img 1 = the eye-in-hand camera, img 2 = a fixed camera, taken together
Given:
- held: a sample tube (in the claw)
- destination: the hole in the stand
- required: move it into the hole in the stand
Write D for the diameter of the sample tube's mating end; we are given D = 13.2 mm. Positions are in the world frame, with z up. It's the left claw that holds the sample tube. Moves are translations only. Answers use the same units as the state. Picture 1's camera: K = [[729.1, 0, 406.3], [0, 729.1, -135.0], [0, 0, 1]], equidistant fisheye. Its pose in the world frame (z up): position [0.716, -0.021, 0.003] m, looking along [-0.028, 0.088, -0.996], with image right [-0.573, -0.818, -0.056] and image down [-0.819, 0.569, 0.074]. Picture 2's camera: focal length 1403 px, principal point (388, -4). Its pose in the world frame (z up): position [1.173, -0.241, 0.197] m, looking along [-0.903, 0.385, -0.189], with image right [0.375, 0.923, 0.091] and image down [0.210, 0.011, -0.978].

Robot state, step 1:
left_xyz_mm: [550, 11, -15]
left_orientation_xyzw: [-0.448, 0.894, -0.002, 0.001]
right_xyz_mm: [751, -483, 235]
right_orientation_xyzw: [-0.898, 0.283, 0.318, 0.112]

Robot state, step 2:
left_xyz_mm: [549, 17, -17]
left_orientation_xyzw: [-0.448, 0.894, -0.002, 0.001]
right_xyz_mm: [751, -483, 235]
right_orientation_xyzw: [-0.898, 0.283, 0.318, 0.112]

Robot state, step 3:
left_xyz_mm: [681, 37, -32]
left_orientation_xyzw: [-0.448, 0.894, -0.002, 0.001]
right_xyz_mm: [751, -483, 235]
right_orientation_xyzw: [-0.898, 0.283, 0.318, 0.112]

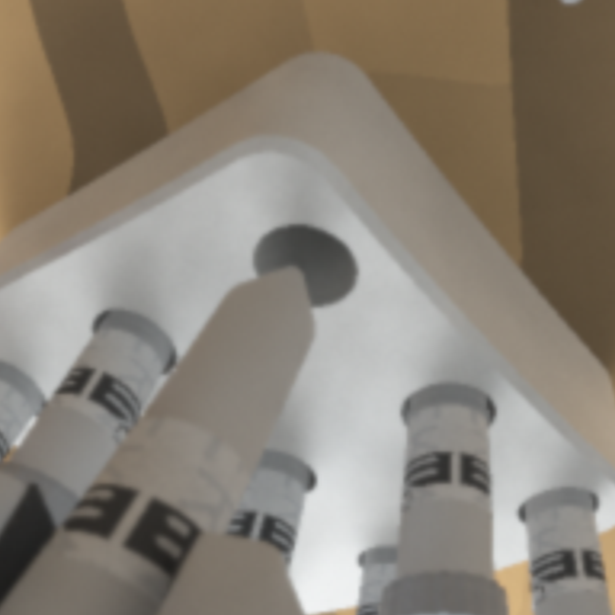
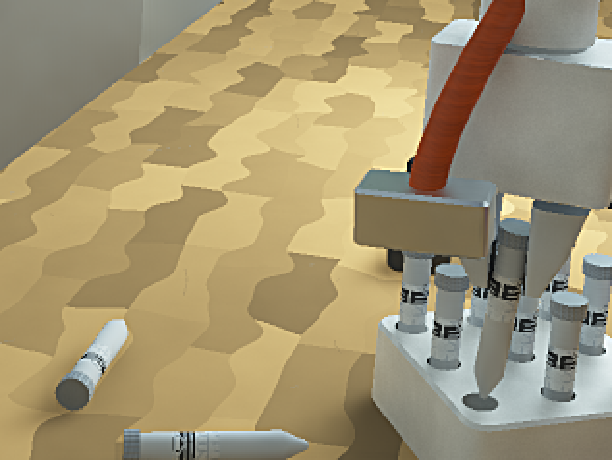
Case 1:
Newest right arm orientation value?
[-0.898, 0.283, 0.318, 0.112]
